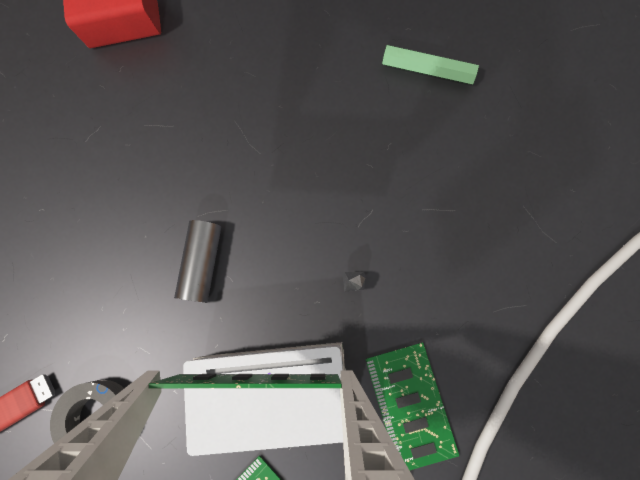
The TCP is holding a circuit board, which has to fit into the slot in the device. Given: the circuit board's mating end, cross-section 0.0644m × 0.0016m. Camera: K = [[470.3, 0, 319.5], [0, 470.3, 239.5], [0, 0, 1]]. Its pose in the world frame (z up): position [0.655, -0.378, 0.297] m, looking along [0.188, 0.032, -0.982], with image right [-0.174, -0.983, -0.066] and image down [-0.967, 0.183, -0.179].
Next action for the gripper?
Tilt the circuit board's back end 4 deg to the left, pivoting on its leading end. Roll it 6 deg anticlockwise, as seen from its back end. Shift the circuit board 5 mm to the left. Then push it straight in.
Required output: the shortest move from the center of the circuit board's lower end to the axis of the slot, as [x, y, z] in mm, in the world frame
[0.4, 5.0, 0.0]
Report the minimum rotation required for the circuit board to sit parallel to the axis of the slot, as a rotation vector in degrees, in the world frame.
[-4, 0, 0]
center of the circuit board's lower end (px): (258, 376)
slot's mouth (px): (268, 366)
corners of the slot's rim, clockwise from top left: (206, 369), (331, 357), (332, 362), (206, 375)
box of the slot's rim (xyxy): [206, 357, 332, 375]
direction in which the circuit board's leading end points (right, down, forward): [0.00, 0.19, 0.98]
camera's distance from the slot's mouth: 25.3 cm
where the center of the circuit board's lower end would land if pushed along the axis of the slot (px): (278, 365)
